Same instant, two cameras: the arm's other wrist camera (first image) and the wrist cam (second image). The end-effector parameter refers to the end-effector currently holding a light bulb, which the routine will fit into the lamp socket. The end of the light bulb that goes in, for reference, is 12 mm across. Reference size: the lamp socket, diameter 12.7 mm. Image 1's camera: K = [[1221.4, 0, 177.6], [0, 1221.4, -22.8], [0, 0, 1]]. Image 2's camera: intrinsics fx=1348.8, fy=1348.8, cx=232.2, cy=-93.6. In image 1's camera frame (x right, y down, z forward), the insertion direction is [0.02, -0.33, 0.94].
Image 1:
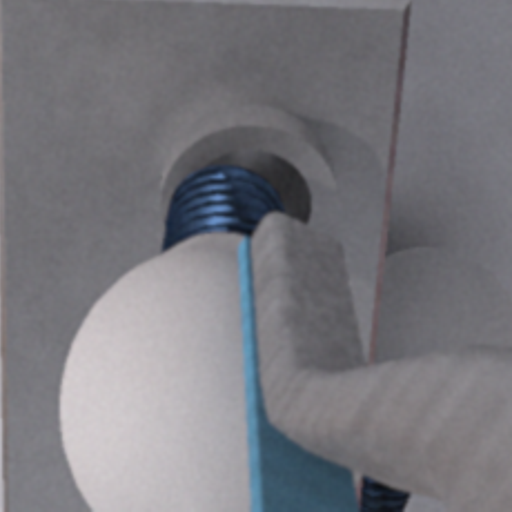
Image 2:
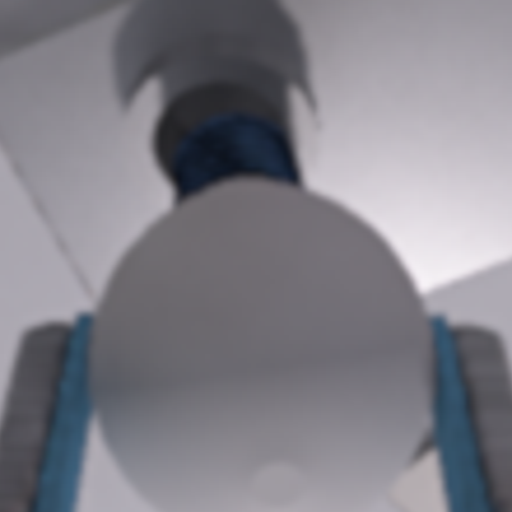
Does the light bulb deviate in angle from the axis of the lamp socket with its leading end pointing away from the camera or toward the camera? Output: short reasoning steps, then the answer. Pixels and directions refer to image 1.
Leading end at (225,211)
30 mm back along its center line: (214,432)
If it were straight, that would be at (232,410)
The difference has a component of 22.7 px away from the camera
At about 10.54 px/mm, that's 22.7 / 10.54 = 2.2 mm
Its back end leans asin(2.2 / 30) = 4° that way, so its leading end points toward the camera
Answer: Toward
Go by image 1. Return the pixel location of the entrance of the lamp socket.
(249,205)
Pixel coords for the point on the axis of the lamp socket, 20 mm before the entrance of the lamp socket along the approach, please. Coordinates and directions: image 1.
(257,324)
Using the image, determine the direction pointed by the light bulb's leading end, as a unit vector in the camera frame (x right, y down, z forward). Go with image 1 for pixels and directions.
[0.06, -0.40, 0.91]
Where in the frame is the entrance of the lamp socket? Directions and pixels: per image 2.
(220,144)
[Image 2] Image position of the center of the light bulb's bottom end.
(235,166)
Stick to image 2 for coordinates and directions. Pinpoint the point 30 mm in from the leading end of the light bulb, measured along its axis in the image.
(265,387)
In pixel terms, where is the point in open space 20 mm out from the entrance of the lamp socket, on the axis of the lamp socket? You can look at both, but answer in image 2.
(213,273)
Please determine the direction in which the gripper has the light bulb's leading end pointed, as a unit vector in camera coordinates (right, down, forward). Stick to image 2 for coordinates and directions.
[-0.07, -0.34, 0.94]
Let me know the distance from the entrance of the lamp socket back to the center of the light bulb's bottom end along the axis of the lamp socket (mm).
0.6 mm
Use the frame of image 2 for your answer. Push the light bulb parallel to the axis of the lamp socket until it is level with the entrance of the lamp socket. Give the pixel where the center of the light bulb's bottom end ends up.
(235,163)
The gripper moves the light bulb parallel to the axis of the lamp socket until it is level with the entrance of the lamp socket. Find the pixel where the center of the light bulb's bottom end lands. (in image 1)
(225,208)
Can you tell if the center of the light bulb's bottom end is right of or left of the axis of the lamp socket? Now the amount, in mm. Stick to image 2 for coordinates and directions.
Right, 1.5 mm
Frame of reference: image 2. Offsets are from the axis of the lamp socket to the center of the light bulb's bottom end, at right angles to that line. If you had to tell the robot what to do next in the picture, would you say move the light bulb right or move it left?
I'd say move it left.
